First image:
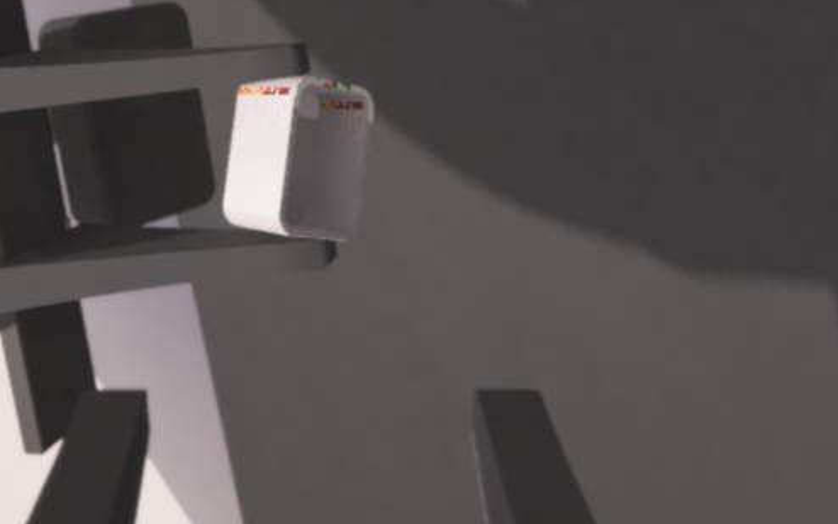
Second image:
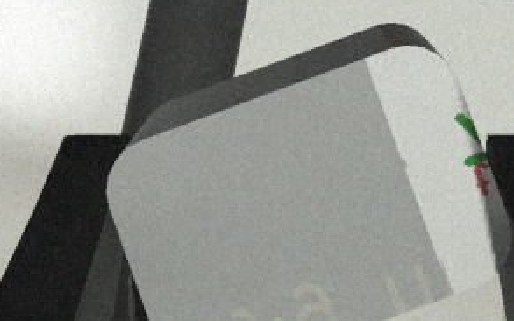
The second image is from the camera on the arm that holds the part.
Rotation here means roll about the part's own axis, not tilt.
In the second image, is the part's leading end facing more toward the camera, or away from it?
Away
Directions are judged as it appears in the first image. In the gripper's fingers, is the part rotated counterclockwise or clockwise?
Clockwise
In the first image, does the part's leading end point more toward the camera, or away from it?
Toward
